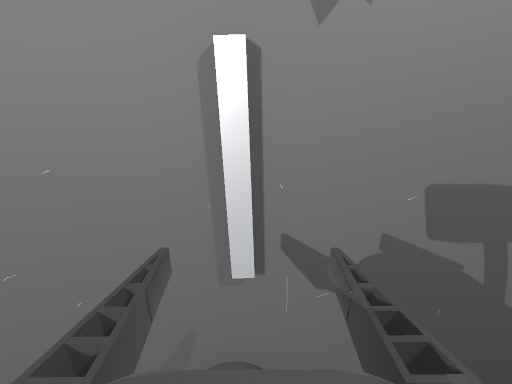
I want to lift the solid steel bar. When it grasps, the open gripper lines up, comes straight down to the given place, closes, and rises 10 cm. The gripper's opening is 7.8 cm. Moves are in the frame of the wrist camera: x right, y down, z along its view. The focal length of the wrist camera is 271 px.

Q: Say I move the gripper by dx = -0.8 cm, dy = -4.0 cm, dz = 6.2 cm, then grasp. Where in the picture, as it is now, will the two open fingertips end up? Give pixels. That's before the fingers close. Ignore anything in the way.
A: (187, 183) and (295, 184)

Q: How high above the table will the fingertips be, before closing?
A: 2.2 cm

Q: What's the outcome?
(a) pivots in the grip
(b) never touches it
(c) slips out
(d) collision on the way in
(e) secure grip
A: b
